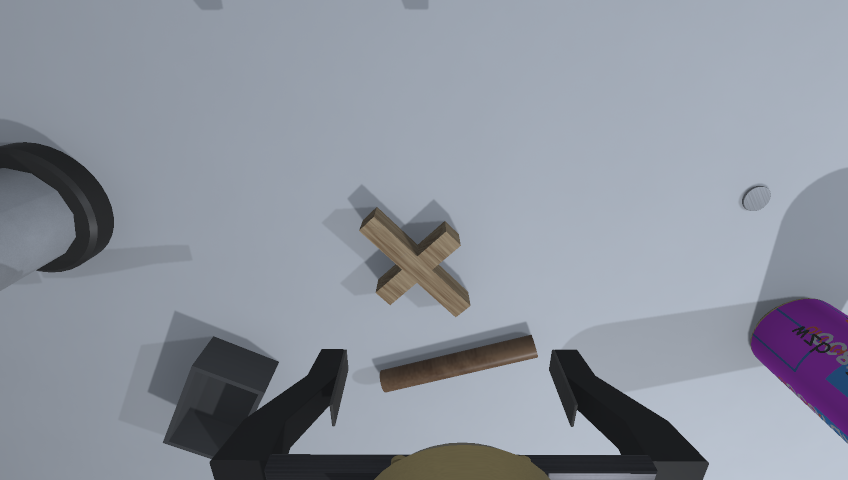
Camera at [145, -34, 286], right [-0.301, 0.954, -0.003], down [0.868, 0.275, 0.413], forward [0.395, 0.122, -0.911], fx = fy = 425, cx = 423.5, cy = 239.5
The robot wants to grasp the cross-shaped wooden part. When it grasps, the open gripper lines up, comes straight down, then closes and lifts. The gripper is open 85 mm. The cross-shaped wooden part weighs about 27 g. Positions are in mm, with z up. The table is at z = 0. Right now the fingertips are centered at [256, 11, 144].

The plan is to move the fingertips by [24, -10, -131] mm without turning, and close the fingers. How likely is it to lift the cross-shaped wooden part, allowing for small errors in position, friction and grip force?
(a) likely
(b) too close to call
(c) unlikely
a

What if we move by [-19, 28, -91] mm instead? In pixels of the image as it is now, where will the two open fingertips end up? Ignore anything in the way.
[424, 246] and [565, 246]

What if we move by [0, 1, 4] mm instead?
[347, 366] and [554, 367]

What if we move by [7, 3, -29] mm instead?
[360, 331] and [534, 331]

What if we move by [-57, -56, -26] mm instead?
[257, 177] and [466, 177]
